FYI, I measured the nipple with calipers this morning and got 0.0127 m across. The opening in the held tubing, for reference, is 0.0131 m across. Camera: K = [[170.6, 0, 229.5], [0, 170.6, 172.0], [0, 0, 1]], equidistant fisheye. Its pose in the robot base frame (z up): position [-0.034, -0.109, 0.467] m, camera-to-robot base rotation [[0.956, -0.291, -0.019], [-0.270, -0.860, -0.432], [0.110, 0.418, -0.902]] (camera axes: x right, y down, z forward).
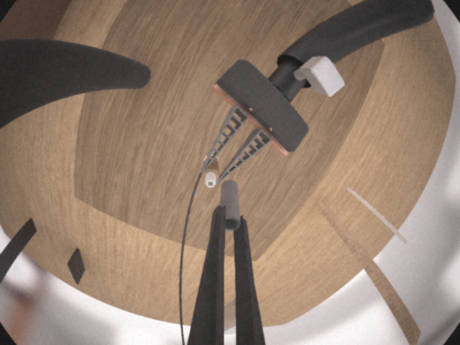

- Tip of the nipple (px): (210, 183)
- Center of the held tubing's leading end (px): (229, 186)
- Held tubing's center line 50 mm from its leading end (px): (229, 221)
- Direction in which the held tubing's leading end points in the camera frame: [-0.01, -0.52, 0.86]
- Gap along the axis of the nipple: 11.7 mm
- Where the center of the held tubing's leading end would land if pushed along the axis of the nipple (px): (228, 181)
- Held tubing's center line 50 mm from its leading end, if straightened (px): (234, 218)
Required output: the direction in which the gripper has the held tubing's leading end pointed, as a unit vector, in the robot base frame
[0.13, 0.07, -0.99]
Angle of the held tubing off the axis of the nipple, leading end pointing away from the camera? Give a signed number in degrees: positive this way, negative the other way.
-4
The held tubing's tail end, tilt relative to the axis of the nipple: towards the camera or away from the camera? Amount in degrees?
Away, 4°
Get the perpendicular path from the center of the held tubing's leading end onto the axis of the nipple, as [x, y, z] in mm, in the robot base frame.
[-20.4, 3.0, -0.7]
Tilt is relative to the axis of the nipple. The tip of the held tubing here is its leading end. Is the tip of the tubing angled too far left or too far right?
Too far right
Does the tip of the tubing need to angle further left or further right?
Further left
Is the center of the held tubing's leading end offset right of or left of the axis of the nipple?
Right
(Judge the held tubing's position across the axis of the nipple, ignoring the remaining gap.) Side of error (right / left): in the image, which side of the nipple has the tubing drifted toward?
Right
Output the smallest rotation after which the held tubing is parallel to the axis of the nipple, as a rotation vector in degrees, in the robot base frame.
[-2, 5, 0]
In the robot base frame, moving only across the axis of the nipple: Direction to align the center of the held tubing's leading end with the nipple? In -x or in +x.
-x
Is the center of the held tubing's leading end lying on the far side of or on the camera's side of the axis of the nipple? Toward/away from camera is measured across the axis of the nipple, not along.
Camera's side
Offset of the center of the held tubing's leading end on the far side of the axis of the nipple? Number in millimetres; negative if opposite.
-2.3
